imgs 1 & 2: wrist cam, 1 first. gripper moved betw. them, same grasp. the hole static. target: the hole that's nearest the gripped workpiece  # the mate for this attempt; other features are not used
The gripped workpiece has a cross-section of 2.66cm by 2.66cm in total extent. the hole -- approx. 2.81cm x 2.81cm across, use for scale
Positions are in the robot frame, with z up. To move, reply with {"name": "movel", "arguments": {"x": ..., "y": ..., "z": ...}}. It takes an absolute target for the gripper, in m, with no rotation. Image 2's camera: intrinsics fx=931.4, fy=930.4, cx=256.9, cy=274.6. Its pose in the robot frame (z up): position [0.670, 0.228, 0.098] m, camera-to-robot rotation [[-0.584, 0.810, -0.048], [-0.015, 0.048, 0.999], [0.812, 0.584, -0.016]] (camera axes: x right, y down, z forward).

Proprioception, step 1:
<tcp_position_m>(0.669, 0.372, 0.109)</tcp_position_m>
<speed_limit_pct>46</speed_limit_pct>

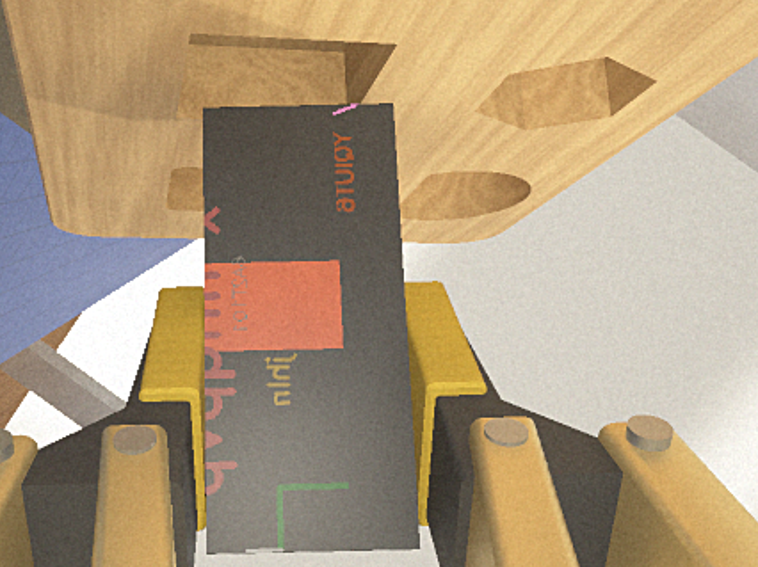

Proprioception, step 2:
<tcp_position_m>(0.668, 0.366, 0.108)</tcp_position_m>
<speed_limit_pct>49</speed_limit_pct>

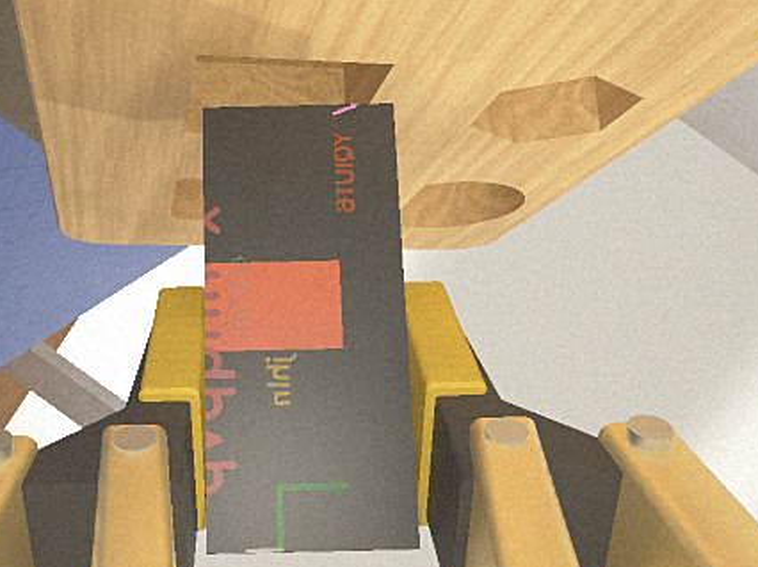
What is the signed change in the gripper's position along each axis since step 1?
(-0.001, -0.006, -0.001)

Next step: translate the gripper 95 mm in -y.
{"name": "movel", "arguments": {"x": 0.668, "y": 0.271, "z": 0.108}}

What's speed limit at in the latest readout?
49%

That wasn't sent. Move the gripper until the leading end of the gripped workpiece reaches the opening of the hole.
{"name": "movel", "arguments": {"x": 0.664, "y": 0.366, "z": 0.103}}
